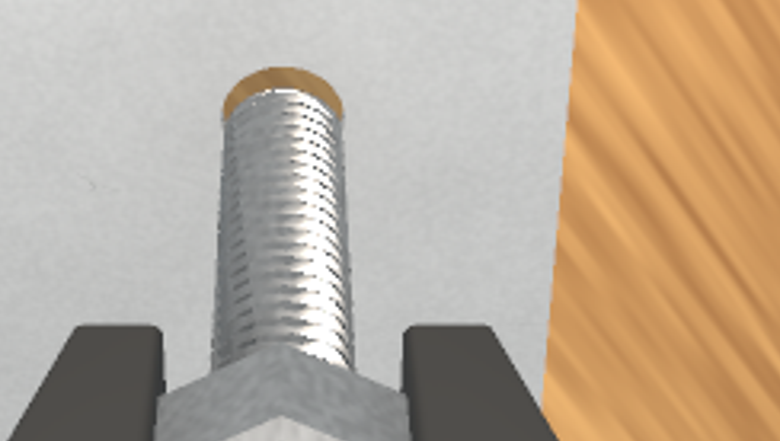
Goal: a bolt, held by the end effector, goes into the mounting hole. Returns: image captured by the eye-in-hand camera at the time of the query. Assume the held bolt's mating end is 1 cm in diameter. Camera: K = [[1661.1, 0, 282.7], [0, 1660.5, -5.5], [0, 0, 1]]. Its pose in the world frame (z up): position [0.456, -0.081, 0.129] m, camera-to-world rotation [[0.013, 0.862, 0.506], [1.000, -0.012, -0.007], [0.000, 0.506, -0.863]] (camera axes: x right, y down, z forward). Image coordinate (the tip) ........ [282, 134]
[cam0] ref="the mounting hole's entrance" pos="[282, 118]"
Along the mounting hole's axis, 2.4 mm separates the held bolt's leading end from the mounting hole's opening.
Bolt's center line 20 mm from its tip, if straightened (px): [282, 295]
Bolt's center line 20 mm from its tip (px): [283, 295]
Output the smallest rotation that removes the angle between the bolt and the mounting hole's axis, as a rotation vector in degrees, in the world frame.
[0, 0, 0]
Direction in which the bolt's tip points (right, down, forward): [0.00, -0.50, 0.86]
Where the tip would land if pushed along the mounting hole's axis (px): [282, 118]
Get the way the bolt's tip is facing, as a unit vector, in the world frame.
[0.00, 0.00, -1.00]
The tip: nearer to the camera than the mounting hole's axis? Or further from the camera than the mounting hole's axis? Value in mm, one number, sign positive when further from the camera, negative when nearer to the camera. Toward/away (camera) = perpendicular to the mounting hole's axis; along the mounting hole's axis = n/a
0.0
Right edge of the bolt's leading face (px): [341, 134]
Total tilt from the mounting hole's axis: 0°
